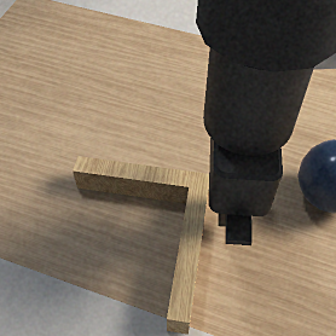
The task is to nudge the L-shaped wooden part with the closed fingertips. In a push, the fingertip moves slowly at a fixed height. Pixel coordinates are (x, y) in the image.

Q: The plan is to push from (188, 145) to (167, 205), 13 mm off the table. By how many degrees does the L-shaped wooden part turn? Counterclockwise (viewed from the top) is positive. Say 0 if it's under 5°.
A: 0
